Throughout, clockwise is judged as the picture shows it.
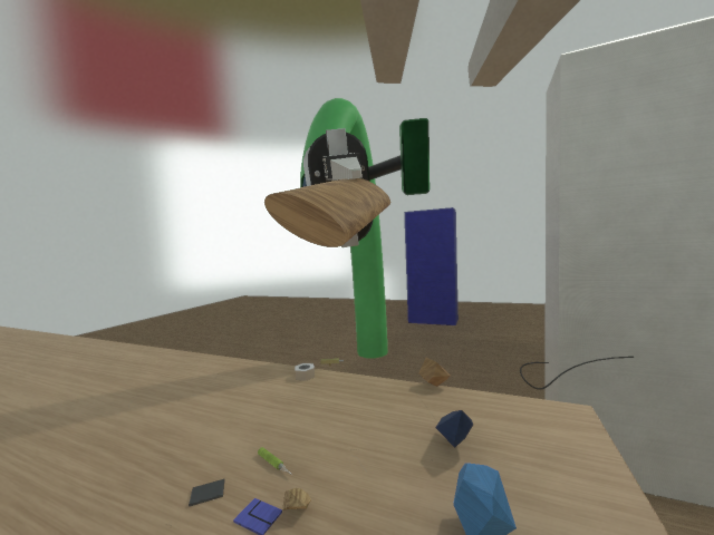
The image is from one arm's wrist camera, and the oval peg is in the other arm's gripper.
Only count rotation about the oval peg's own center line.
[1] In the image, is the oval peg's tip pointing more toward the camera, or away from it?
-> toward

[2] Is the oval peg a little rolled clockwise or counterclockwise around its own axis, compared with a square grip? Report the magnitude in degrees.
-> clockwise, 31°
